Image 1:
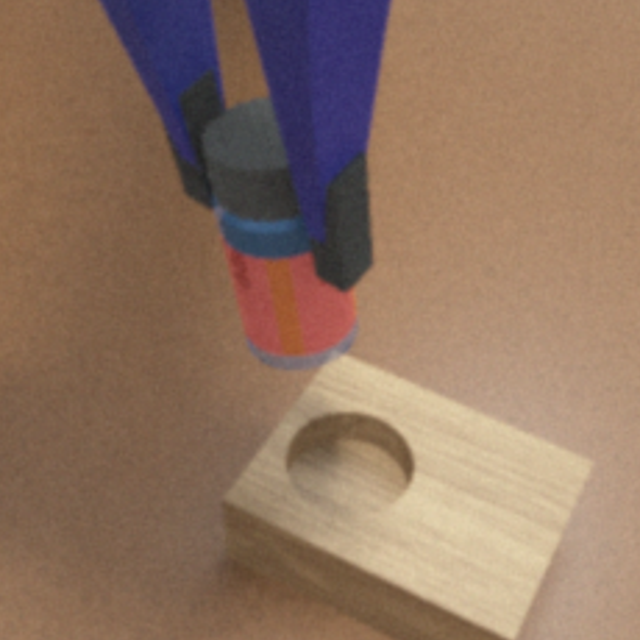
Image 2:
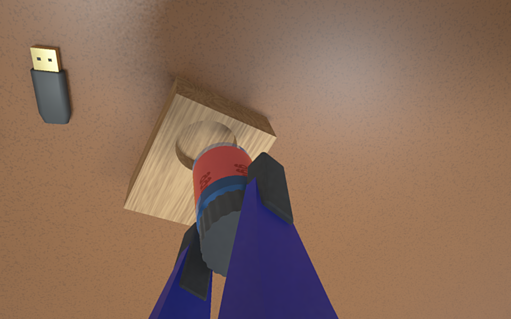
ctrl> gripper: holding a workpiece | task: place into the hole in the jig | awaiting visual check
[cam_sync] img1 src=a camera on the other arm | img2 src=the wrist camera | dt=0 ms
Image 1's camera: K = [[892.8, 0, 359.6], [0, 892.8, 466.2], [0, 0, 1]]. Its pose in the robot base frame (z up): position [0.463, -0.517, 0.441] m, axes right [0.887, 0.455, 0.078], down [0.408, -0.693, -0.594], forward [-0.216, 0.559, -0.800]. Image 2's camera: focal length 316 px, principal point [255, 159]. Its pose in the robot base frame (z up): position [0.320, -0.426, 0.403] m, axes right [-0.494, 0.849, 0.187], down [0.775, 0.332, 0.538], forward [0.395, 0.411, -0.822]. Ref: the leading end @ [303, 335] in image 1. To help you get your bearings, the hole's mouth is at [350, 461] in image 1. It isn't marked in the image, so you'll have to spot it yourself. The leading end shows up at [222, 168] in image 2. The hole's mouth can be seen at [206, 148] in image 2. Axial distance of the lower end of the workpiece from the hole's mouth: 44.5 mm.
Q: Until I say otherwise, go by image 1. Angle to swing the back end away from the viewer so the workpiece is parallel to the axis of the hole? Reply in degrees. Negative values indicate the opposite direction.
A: -1
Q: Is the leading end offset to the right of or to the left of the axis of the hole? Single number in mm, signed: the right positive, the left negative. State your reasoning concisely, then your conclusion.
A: Leading end at [303, 335], hole at [350, 461]
Gap along the axis ≈ 44.5 mm
Pushed straight in, it lands at [299, 444]
Its miss has a component of 52.4 px to the left
Scale that way ≈ 3.47 px/mm
Offset = 52.4 / 3.47 = 15.1 mm
Answer: -15.1
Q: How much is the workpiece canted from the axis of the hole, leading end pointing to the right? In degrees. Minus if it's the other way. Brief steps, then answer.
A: Leading end at [303, 335]
50 mm back along its center line: [272, 158]
If it were straight, that would be at [309, 161]
The difference has a component of 38.2 px to the left
At about 4.89 px/mm, that's 38.2 / 4.89 = 7.8 mm
Its back end leans asin(7.8 / 50) = 9° that way, so its leading end points to the right
Answer: 9
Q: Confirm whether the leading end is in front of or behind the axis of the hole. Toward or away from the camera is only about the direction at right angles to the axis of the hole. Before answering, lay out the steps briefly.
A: Image 1: leading end at [303, 335], hole at [350, 461]
Image 2: leading end at [222, 168], hole at [206, 148]
Let g be the gap along the axis, d the offset away from image 1's camera, and s the offset to the right in image 1
s ≈ -15.1 mm
In image 1 it looks 29.8 mm out along the axis: 0.6 g + 0.8 d + 0.04 s = 29.8
In image 2 it looks 6.1 mm across the axis (right is positive): 0.99 d - 0.11 s = 6.1
Solving: g = 44.7 mm, d = 4.5 mm
Answer: Behind
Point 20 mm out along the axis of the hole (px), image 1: [355, 416]
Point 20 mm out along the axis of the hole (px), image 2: [209, 166]
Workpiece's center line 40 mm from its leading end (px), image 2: [235, 216]
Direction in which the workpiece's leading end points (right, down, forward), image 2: [-0.21, -0.40, 0.89]
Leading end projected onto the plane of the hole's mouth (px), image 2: [214, 125]
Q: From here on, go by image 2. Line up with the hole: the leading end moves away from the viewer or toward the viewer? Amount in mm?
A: Away, 14.3 mm
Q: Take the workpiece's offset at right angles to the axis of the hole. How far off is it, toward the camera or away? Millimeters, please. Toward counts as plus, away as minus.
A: +14.3 mm
